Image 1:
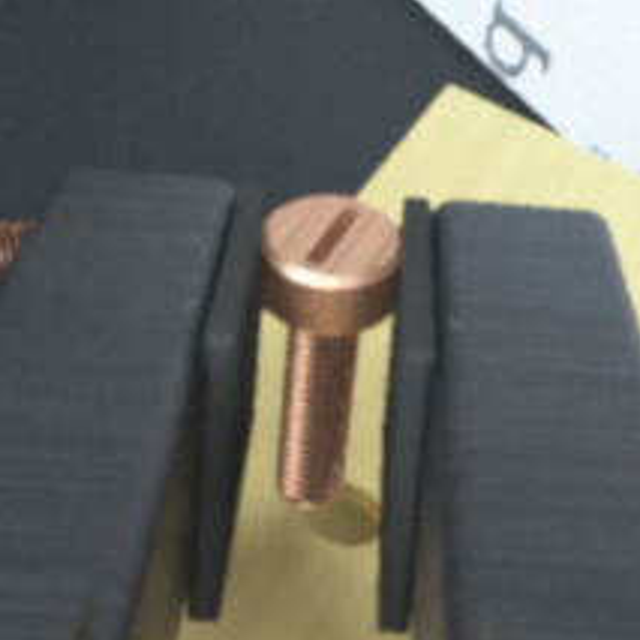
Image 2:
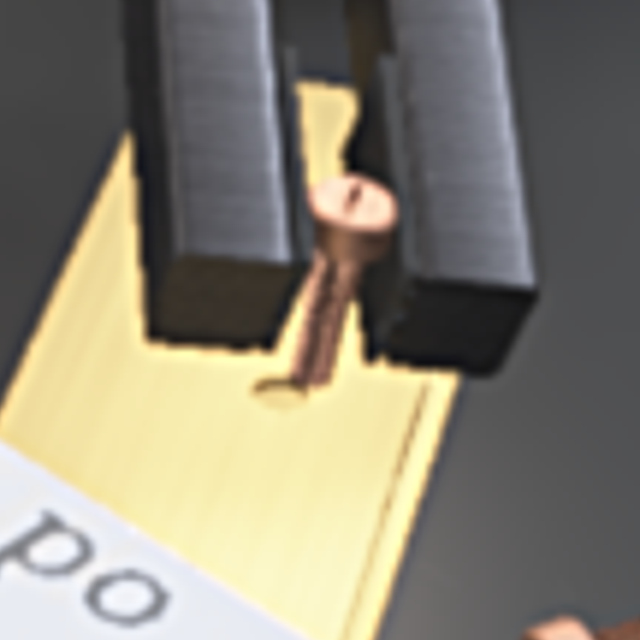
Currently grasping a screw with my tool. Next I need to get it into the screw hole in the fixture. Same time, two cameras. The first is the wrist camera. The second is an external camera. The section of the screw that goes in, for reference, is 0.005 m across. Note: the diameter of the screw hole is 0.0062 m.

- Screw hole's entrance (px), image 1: x=343, y=513
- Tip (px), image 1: x=308, y=484
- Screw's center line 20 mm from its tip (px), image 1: x=329, y=273
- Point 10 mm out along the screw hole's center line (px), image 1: x=377, y=418
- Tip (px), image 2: x=310, y=376
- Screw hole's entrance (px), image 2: x=280, y=392
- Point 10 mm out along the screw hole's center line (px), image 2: x=283, y=318
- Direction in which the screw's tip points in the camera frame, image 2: [-0.10, 0.87, 0.49]
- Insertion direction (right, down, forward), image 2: [0.06, 0.87, 0.48]
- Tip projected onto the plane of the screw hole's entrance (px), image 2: x=309, y=392
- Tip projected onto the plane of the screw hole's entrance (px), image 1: x=302, y=504
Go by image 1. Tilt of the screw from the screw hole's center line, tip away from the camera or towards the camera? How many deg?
Away, 1°
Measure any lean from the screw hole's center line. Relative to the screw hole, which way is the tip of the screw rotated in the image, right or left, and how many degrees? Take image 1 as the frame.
Right, 9 degrees
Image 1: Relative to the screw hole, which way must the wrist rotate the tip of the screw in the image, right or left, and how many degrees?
Left, 9 degrees
